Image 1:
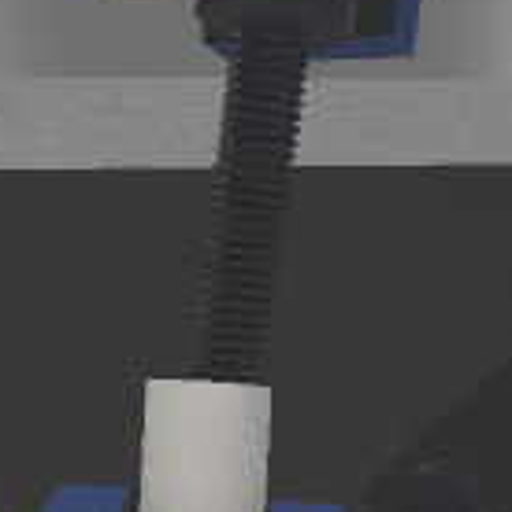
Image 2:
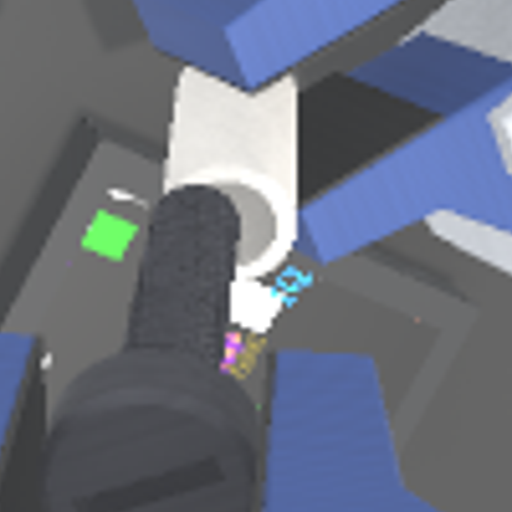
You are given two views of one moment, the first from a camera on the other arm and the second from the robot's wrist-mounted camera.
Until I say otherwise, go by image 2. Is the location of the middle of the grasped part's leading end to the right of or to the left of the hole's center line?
left
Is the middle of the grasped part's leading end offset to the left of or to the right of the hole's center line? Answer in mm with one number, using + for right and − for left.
-3
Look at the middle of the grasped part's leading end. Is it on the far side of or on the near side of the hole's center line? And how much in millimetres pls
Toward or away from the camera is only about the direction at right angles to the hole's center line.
0 mm
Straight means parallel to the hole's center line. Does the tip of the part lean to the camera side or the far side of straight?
It leans to the far side, by 3.7°.
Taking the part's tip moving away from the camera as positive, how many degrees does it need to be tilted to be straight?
-3.7°
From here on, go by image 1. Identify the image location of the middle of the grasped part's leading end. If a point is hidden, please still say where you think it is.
(226, 381)
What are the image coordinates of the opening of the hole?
(209, 383)
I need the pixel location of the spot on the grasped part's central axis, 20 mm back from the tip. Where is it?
(253, 178)
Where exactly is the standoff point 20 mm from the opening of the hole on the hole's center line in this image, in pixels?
(221, 175)
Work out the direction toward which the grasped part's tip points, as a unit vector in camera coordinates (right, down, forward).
[-0.13, 0.99, 0.03]
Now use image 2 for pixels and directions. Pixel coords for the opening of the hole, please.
(227, 225)
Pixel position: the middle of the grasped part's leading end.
(196, 222)
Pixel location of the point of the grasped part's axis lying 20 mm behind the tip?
(176, 336)
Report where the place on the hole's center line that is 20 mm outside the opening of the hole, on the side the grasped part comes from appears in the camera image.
(218, 353)
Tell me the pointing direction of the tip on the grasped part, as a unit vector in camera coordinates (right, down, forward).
[-0.03, -0.46, 0.89]
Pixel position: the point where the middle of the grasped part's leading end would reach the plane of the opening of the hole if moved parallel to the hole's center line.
(196, 220)
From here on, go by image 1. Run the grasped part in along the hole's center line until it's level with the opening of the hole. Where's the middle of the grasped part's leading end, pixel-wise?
(226, 385)
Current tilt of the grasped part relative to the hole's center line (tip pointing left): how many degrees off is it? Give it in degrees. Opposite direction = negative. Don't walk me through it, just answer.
4.1
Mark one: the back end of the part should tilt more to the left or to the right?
left
